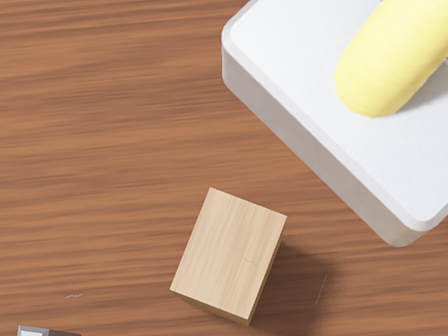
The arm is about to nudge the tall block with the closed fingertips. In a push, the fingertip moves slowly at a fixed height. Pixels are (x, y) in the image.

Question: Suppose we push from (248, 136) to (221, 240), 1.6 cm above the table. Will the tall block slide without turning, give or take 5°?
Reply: No.
